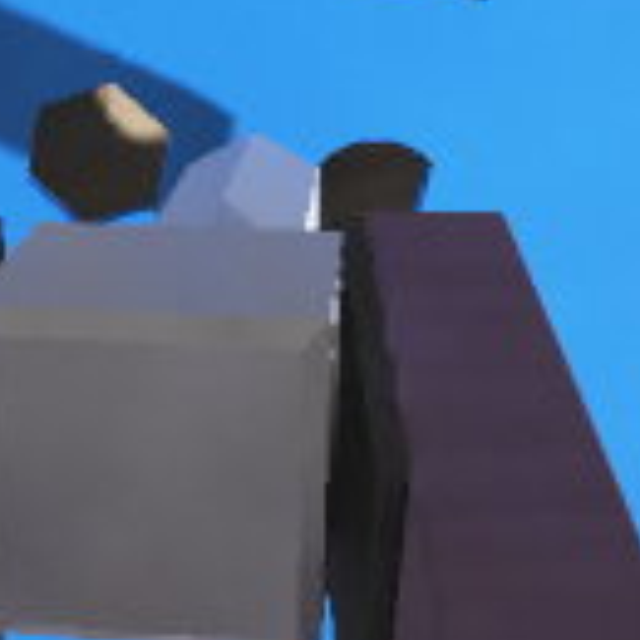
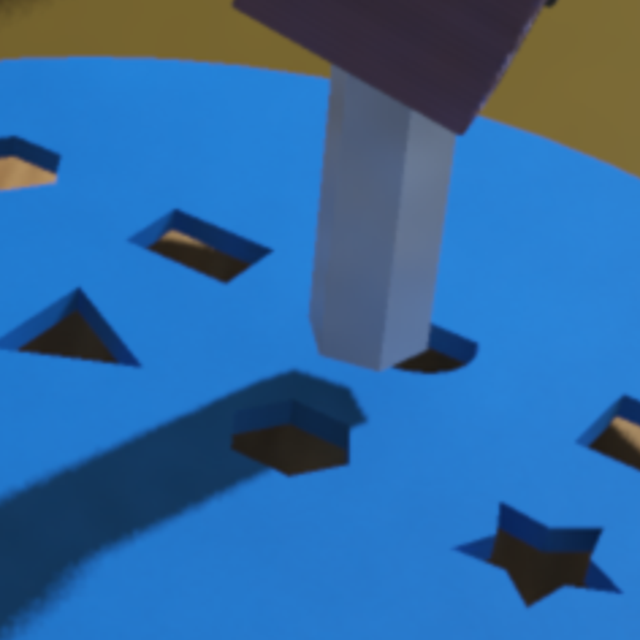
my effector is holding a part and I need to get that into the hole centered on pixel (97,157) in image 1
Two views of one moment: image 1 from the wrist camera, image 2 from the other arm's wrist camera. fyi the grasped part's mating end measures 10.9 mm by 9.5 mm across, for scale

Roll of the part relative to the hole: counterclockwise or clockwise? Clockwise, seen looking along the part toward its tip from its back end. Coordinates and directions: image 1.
counterclockwise

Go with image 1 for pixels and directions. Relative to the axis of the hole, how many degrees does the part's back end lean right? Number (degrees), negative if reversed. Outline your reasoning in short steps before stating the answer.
Tip at (253, 203)
50 mm back along its center line: (160, 445)
If it were straight, that would be at (296, 481)
The difference has a component of 136.3 px left
At about 22.25 px/mm, that's 136.3 / 22.25 = 6.1 mm
Its back end leans asin(6.1 / 50) = 7° that way, so its tip points right
Answer: -7

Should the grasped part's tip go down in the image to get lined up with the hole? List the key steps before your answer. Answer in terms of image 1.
Tip at (253, 203), hole at (97, 157)
Gap along the axis ≈ 5.1 mm
Pushed straight in, it lands at (250, 186)
Its miss has a component of 29.0 px down in the image
Scale that way ≈ 12.88 px/mm
Offset = 29.0 / 12.88 = 2.3 mm
Answer: no

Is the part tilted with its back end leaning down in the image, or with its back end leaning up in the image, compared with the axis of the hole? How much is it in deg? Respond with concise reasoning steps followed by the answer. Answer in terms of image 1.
Tip at (253, 203)
50 mm back along its center line: (160, 445)
If it were straight, that would be at (296, 481)
The difference has a component of 32.4 px up in the image
At about 20.25 px/mm, that's 32.4 / 20.25 = 1.6 mm
Its back end leans asin(1.6 / 50) = 2° that way, so its tip points down in the image
Answer: 2° up
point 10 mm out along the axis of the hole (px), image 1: (90, 190)
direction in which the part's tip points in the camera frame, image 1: [0.13, -0.12, 0.98]
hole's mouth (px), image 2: (291, 437)
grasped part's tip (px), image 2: (366, 332)
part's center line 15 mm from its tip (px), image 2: (382, 193)
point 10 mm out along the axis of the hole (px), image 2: (307, 340)
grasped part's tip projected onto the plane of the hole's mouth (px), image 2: (358, 380)
